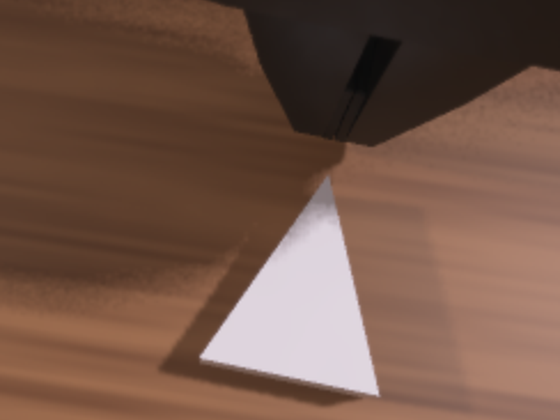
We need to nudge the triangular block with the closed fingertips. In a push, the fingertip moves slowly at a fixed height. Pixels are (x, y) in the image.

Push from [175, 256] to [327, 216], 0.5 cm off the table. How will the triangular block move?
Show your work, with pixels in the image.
In the image, it goes mostly right.
The center of mass is at [298, 312].
The push's line passes above the center of mass.
Pushing right, above the center of mass, turns it clockwise.
Answer: It slides, and turns clockwise by about 30° (seen from above).
